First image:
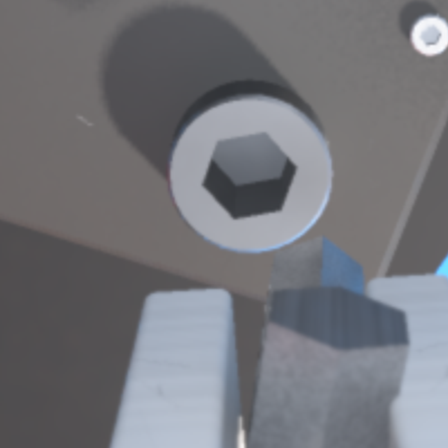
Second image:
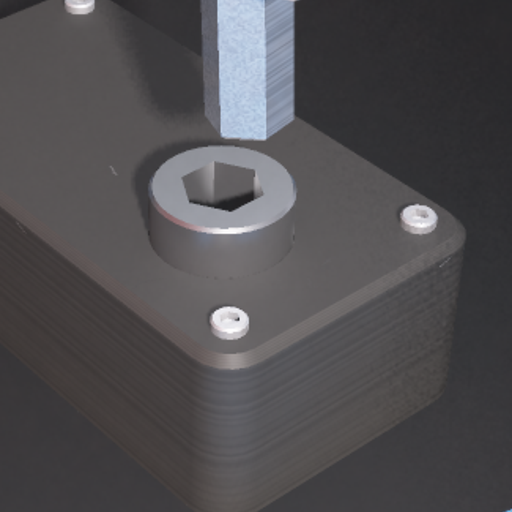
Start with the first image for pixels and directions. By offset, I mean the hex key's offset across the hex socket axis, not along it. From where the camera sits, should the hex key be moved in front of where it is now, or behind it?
in front
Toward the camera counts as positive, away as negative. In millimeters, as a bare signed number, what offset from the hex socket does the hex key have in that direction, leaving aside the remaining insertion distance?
-5.8
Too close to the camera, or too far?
Too far.
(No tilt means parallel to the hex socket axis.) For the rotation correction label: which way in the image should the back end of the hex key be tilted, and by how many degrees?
Right, 3°
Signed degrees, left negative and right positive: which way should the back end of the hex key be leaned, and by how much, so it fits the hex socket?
+3°
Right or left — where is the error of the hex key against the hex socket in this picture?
Right
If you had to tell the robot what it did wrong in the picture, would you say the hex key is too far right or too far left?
I'd say it's too far right.
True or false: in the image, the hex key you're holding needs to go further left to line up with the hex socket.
True
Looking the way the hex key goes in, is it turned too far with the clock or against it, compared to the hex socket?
Against it
